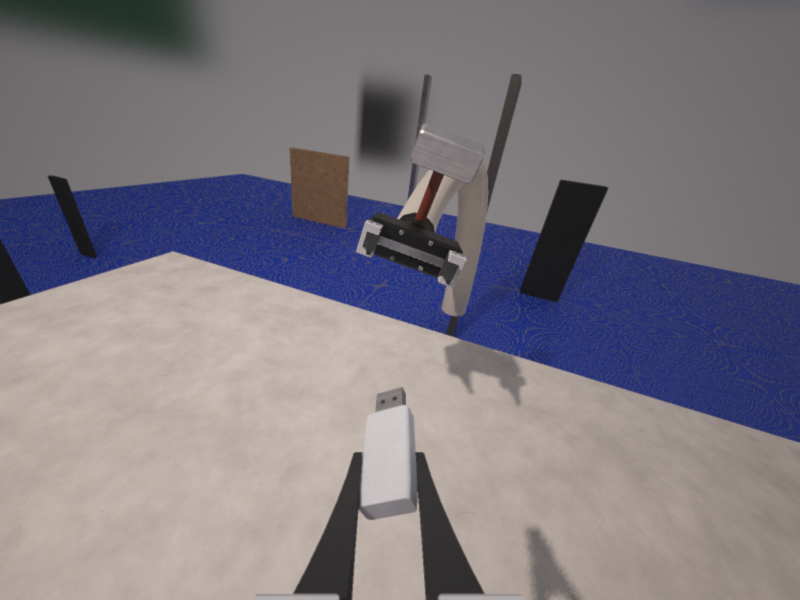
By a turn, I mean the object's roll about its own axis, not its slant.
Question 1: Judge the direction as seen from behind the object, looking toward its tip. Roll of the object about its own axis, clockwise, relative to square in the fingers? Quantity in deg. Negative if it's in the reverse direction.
-23

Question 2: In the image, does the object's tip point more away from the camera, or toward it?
Away

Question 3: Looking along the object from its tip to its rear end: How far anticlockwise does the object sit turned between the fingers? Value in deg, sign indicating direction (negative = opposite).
-23

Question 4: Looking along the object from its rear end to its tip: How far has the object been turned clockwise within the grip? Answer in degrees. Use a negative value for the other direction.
-23
